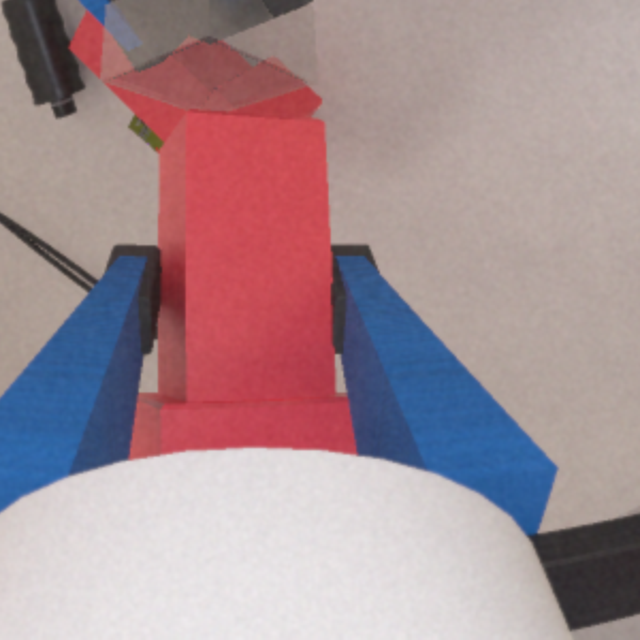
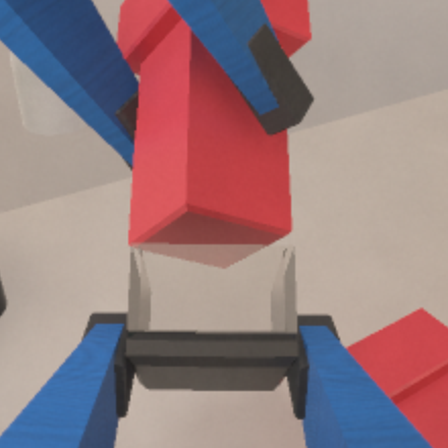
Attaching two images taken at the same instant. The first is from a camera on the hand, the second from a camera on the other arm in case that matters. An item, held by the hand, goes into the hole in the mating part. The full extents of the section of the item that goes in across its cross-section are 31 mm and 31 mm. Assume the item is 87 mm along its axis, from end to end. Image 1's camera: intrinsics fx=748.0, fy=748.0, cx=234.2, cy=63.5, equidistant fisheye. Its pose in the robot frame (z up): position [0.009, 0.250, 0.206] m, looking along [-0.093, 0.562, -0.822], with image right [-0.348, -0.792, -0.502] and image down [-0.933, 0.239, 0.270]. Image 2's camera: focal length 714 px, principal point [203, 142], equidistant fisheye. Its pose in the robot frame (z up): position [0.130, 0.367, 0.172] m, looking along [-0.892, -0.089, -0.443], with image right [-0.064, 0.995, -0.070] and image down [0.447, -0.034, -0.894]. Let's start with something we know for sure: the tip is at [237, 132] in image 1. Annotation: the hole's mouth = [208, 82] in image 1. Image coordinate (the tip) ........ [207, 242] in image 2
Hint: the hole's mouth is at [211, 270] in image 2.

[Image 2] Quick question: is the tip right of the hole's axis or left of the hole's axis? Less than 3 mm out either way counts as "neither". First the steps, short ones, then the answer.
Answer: Tip at [207, 242], hole at [211, 270]
Gap along the axis ≈ 10.4 mm
Pushed straight in, it lands at [207, 281]
Its miss has a component of 4.3 px left
Scale that way ≈ 4.06 px/mm
Offset = 4.3 / 4.06 = 1.1 mm
=> neither
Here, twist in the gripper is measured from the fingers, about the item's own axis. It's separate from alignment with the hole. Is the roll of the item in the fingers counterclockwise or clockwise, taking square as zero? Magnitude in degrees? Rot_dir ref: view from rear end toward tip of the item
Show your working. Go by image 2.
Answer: Across its tip, its midline runs from [158, 230] to [253, 253]
Square in the fingers, that would run from [168, 226] to [243, 257]
So it's rolled about 16° clockwise
=> clockwise, 16 degrees
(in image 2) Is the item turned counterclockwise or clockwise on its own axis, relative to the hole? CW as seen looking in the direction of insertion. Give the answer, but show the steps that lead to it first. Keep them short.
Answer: Across its tip, its midline runs from [158, 230] to [253, 253]
Matched to the hole, that would run from [152, 241] to [263, 243]
So it's rolled about 31° counterclockwise
=> counterclockwise
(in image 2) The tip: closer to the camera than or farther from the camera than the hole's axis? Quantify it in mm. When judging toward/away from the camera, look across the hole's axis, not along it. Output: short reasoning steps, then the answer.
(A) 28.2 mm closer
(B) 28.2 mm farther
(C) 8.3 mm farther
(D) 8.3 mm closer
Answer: Image 2: tip at [207, 242], hole at [211, 270]
Image 1: tip at [237, 132], hole at [208, 82]
Let g be the gap along the axis, d the offset away from image 2's camera, and s the offset to the right in image 2
s ≈ -1.1 mm
In image 2 it looks 7.1 mm out along the axis: 0.95 g - 0.32 d = 7.1
In image 1 it looks 6.7 mm across the axis (right is positive): 0.71 d - 0.71 s = 6.7
Solving: g = 10.3 mm, d = 8.3 mm
=> C
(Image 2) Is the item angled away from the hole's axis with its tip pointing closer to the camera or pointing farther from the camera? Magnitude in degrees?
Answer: closer, 1 degree
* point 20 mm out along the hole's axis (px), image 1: [207, 166]
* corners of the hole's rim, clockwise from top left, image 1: [113, 81], [208, 42], [304, 83], [208, 113]
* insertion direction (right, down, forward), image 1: [0.00, -0.92, 0.39]
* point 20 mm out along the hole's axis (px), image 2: [212, 195]
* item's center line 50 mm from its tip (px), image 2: [209, 82]
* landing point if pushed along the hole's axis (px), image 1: [237, 90]
